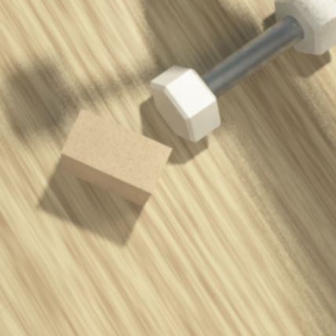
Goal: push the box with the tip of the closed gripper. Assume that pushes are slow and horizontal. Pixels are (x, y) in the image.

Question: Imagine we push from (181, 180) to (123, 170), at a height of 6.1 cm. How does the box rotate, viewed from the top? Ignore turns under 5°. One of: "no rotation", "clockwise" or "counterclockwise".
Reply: clockwise
